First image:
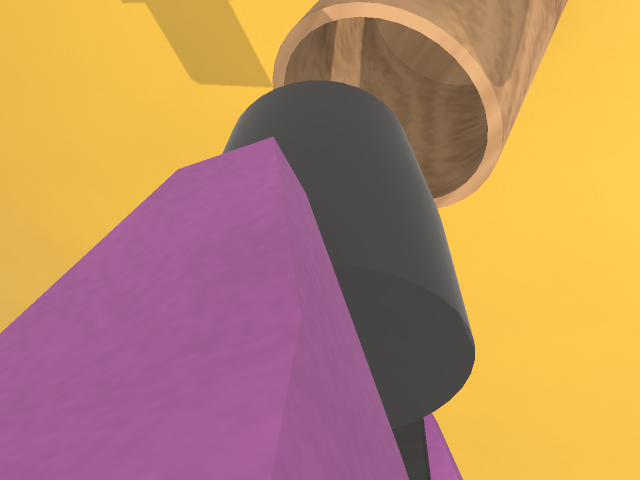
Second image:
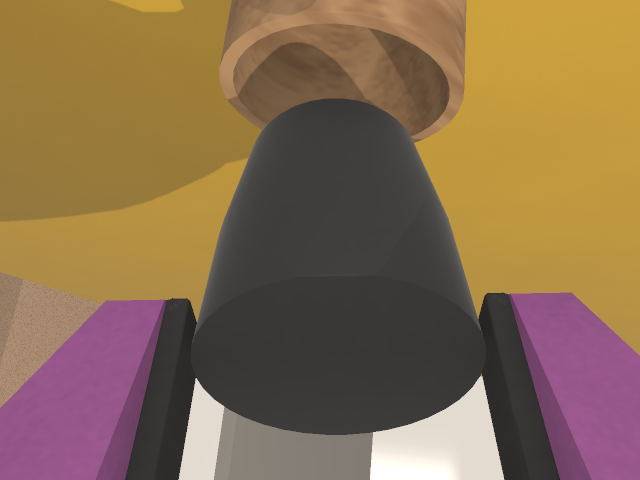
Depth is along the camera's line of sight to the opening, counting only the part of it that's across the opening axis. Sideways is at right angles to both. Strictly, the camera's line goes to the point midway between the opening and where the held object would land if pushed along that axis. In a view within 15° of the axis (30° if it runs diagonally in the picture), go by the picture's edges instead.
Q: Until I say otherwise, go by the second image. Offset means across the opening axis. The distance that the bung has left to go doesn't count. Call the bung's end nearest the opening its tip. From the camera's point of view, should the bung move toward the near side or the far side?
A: Toward the near side.
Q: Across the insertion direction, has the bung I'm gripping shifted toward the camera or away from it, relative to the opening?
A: It has shifted away from the camera.
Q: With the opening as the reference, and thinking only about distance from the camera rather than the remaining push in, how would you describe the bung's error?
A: Further from the camera than the target
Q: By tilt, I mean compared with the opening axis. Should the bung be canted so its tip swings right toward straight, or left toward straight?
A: Right
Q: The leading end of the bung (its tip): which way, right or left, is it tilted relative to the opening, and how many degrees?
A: Left, 4°
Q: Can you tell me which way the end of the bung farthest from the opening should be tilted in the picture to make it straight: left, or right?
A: Left
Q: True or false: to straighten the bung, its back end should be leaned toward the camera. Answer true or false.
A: false
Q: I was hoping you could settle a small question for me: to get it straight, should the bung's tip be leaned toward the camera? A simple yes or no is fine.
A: Yes
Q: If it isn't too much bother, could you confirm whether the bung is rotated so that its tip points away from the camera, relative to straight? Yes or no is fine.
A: Yes
